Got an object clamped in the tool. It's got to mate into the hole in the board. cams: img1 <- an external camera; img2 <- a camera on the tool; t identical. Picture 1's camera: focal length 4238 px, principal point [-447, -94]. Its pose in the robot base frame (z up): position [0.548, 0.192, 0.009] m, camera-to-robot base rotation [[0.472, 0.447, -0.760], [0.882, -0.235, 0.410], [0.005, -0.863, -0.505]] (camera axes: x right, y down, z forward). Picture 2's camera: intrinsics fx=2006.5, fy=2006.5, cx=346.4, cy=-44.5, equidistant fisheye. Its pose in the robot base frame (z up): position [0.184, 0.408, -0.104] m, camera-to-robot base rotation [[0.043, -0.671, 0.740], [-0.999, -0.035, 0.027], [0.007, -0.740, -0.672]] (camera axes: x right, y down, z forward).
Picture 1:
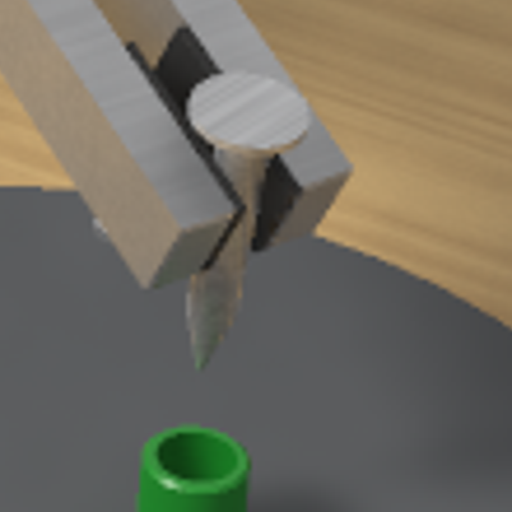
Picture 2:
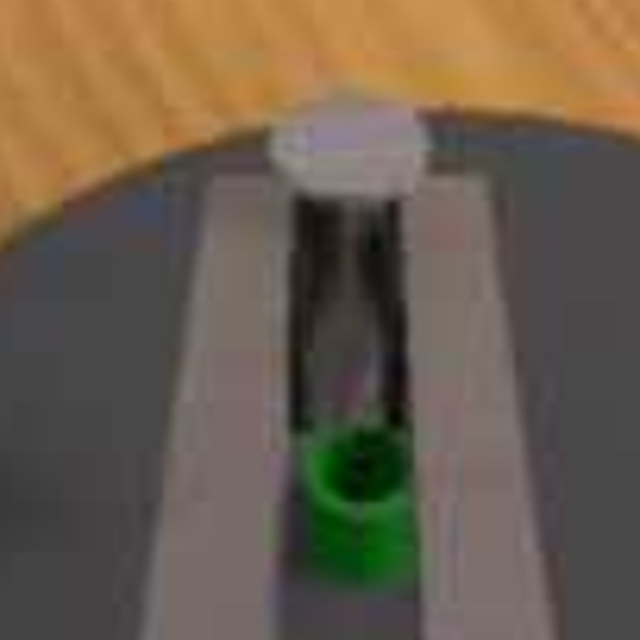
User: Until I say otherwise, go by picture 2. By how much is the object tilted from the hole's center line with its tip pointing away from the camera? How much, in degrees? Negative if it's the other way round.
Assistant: -6
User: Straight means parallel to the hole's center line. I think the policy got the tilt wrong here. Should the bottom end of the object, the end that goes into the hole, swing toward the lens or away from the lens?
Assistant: away
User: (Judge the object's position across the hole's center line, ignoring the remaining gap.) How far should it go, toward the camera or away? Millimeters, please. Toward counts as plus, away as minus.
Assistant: -3 mm
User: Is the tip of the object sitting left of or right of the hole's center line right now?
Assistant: left
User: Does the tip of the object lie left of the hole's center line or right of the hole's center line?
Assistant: left
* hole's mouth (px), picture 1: [196, 456]
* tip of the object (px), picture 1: [200, 367]
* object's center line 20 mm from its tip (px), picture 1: [229, 214]
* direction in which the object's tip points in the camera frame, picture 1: [-0.05, 0.81, 0.59]
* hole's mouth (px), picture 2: [362, 464]
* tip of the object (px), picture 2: [342, 437]
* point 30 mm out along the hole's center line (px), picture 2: [367, 249]
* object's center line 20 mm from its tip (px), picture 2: [346, 268]
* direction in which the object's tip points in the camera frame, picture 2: [-0.02, 0.81, 0.59]
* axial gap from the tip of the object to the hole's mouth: 9 mm
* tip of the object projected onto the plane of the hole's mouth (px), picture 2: [341, 492]
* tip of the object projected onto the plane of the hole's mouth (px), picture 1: [193, 436]
